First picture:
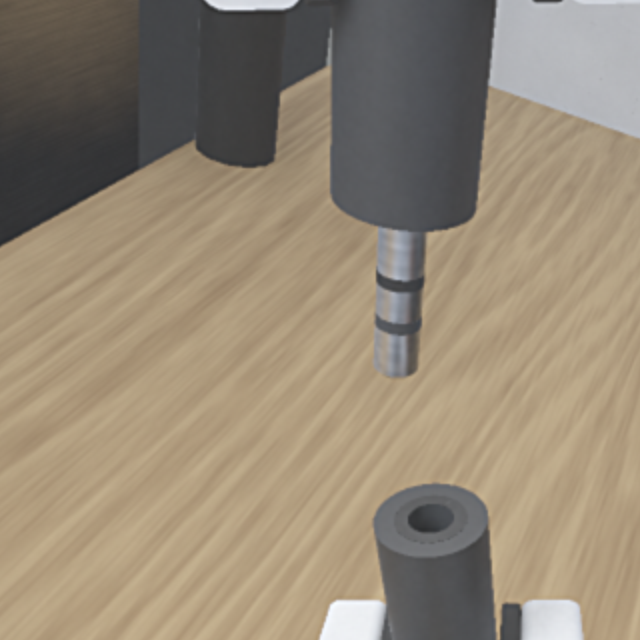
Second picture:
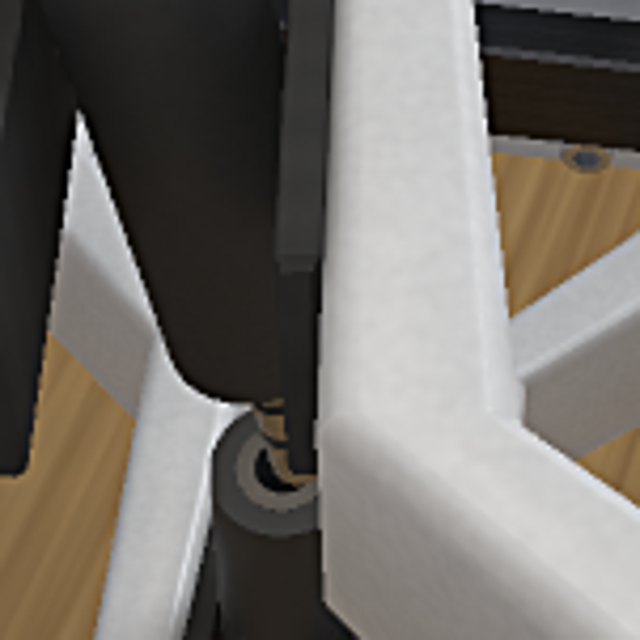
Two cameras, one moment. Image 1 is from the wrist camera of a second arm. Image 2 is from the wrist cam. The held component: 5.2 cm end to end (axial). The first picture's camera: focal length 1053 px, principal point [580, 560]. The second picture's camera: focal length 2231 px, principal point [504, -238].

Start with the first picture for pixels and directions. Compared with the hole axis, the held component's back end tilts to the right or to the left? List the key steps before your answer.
Tip at [395, 370]
20 mm back along its center line: [409, 112]
If it were straight, that would be at [361, 109]
The difference has a component of 46.7 px to the right
At about 15.28 px/mm, that's 46.7 / 15.28 = 3.1 mm
Its back end leans asin(3.1 / 20) = 9° that way, so its tip points to the left
Answer: Right
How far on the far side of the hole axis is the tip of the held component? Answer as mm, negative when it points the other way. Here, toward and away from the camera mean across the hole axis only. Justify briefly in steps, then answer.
The first picture: tip at [395, 370], hole at [431, 518]
The second picture: tip at [303, 461], hole at [283, 466]
Let g be the gap along the axis, d the offset away from the first picture's camera, and s the offset to the right in the first picture
s ≈ -1.3 mm
In the first picture it looks 11.8 mm out along the axis: 0.77 g + 0.64 d + 0.01 s = 11.8
In the second picture it looks 0.2 mm out along the axis: 0.51 g - 0.86 d + 0.03 s = 0.2
Solving: g = 10.4 mm, d = 5.9 mm
Answer: 5.9
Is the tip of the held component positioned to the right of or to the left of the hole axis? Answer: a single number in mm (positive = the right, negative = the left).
-1.3
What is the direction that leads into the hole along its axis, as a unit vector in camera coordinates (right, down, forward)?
[-0.01, 0.74, 0.67]
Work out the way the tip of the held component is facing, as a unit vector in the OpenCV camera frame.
[-0.16, 0.74, 0.65]
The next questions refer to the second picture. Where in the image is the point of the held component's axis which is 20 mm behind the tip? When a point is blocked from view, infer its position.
[238, 255]
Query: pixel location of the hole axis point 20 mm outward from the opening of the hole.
[277, 279]
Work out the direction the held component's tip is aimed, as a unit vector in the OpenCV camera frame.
[0.11, 0.74, 0.66]
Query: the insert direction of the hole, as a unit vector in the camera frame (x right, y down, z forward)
[-0.05, 0.74, 0.67]
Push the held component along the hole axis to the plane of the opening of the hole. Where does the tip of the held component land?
[305, 553]
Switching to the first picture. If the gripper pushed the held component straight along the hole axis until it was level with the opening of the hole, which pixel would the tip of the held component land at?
[409, 476]
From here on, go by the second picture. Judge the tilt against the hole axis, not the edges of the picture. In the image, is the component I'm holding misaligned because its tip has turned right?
Yes
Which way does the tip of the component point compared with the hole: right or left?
Right
